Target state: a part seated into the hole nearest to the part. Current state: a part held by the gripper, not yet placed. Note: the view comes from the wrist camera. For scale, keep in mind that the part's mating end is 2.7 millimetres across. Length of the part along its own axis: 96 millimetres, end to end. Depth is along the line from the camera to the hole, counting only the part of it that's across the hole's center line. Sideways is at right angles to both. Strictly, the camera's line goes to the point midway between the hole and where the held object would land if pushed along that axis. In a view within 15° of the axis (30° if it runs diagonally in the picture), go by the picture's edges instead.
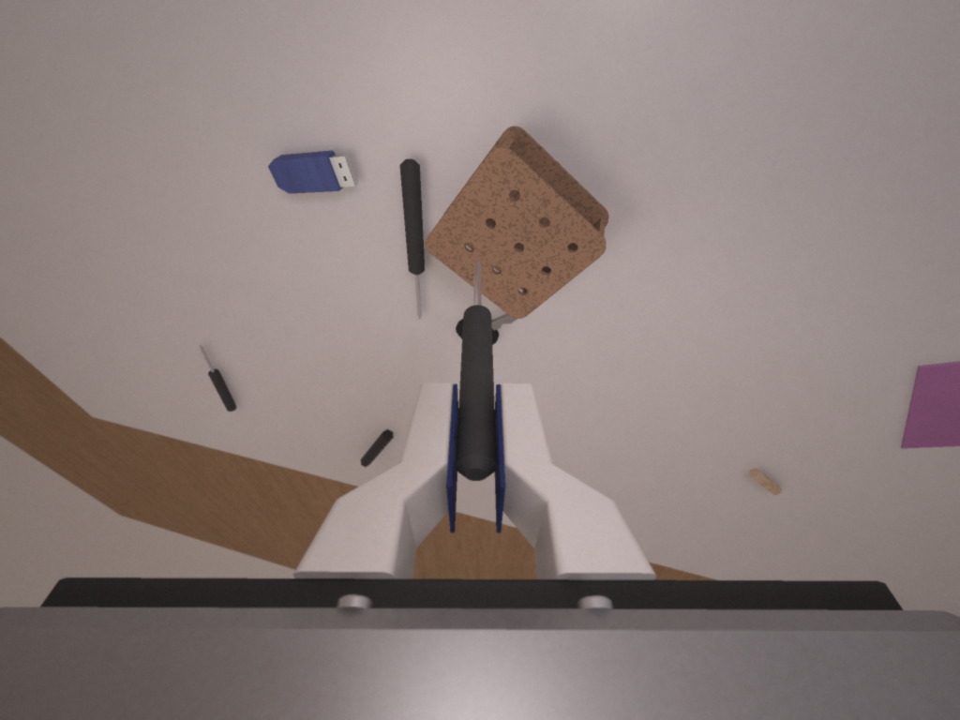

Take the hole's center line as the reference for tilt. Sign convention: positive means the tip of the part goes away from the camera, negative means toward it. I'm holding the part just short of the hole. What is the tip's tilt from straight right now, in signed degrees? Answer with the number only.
9
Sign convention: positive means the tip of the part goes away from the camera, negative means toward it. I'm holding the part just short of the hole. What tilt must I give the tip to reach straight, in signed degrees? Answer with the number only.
-9
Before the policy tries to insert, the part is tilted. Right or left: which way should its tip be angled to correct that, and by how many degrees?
Right, 12 degrees
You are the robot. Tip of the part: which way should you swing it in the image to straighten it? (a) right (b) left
a
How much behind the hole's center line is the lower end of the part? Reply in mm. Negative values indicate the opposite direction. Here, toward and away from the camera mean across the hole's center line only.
+3.7
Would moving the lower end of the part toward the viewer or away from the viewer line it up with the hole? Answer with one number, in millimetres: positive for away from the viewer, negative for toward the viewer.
-3.7
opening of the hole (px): (490, 223)
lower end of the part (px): (477, 259)
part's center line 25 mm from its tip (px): (477, 295)
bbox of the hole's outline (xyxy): [485, 218, 495, 228]
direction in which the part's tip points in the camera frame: [0.00, -0.68, 0.74]
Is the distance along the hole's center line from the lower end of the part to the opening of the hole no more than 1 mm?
no
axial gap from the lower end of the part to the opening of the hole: 22.4 mm
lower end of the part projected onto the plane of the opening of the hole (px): (491, 232)
